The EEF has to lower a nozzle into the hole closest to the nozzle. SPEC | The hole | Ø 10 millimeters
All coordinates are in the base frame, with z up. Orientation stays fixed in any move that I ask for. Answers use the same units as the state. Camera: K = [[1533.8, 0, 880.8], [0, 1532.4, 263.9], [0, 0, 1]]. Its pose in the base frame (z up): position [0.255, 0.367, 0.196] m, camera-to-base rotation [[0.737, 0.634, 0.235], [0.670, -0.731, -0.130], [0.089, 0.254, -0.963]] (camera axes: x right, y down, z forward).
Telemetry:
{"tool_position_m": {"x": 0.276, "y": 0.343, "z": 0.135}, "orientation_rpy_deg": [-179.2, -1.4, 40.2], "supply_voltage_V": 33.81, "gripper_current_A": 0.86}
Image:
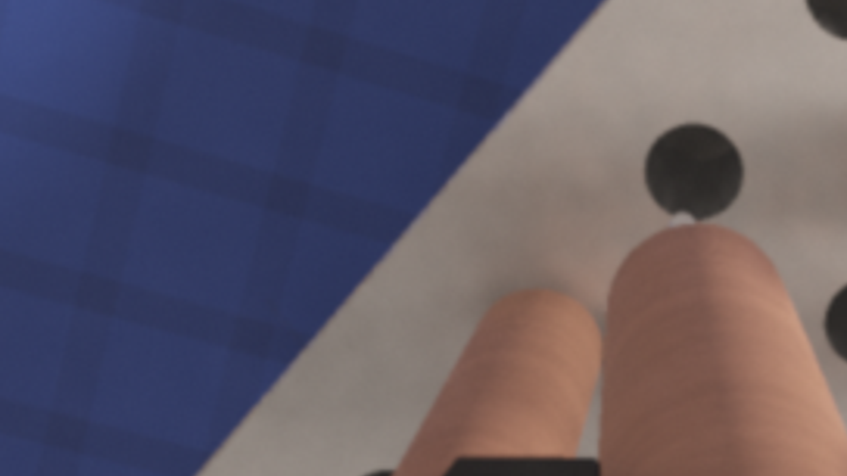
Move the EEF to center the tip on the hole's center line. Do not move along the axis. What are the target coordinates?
{"x": 0.275, "y": 0.346, "z": 0.135}
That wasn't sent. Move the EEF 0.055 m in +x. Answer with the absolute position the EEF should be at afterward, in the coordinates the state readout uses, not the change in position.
{"x": 0.331, "y": 0.343, "z": 0.135}
